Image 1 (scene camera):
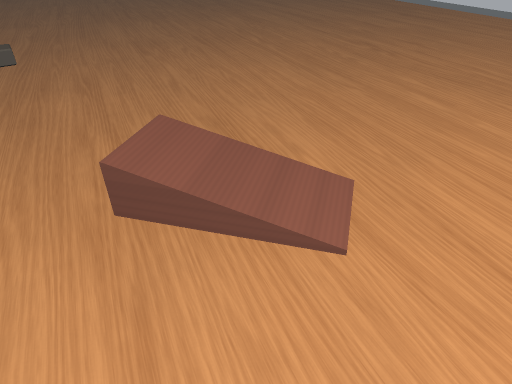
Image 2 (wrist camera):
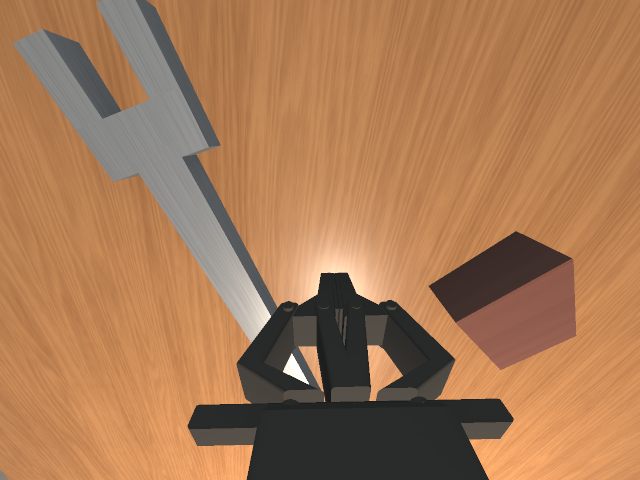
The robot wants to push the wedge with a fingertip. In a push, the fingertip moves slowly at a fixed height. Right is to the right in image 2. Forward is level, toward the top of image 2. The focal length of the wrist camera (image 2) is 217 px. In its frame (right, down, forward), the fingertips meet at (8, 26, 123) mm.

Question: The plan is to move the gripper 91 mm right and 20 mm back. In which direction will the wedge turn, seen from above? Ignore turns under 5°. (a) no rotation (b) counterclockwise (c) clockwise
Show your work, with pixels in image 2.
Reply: The push goes from (333, 286) to (481, 310).
In image 2, it goes mostly right.
The center of mass is at (508, 309). Projected to the push's height, it's at (513, 313).
The push's line passes through the center of mass.
Pushing right, through the center of mass, slides it with almost no turn.
Answer: a
